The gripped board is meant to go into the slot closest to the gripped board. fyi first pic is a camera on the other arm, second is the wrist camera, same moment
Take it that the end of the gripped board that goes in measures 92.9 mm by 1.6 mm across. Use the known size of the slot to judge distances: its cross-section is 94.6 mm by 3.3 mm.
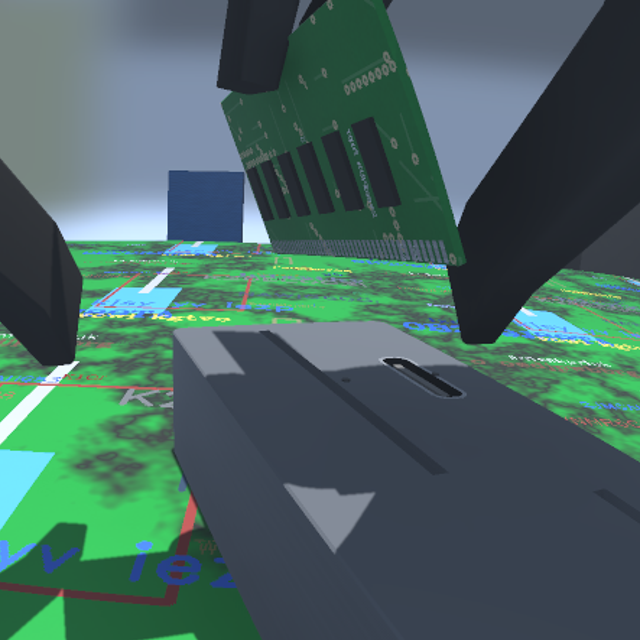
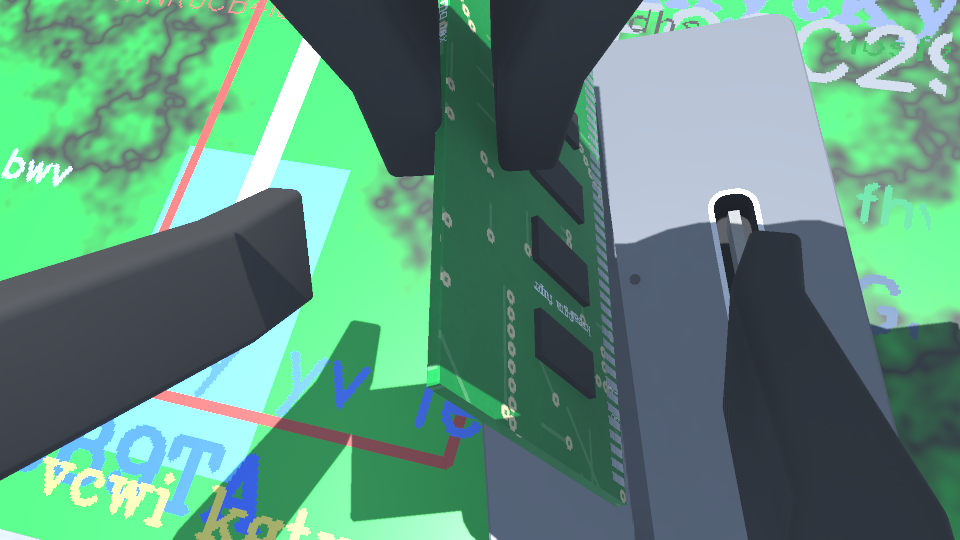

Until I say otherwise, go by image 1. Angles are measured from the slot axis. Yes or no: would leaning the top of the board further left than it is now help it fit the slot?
no

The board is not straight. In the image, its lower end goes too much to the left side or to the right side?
right

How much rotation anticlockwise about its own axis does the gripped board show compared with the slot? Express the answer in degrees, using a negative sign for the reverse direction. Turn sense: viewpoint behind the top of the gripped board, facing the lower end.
-1

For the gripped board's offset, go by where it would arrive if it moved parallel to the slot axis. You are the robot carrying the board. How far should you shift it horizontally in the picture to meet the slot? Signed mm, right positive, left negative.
-1 mm

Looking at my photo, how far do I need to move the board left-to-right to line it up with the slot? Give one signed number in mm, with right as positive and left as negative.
-1 mm

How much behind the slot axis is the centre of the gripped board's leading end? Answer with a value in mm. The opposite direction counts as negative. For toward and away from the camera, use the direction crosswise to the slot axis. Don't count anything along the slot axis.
-1

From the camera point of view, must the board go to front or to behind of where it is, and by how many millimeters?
To behind, 1 mm
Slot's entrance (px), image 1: [328, 381]
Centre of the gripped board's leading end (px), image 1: [341, 256]
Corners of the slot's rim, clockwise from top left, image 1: [259, 331], [269, 331], [446, 470], [430, 473]
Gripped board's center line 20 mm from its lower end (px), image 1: [311, 167]
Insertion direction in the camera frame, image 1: [-0.04, 0.93, 0.37]
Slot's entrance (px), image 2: [611, 283]
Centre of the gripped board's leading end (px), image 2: [600, 221]
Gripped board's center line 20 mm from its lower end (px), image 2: [540, 154]
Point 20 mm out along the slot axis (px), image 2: [602, 236]
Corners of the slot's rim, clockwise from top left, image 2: [576, 80], [592, 78], [654, 535], [634, 537]
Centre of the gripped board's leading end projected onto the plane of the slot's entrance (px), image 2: [612, 291]
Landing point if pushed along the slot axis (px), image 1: [331, 384]

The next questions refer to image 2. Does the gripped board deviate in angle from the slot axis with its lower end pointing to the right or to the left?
Right

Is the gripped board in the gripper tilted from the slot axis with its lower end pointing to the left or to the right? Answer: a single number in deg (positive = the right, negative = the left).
20
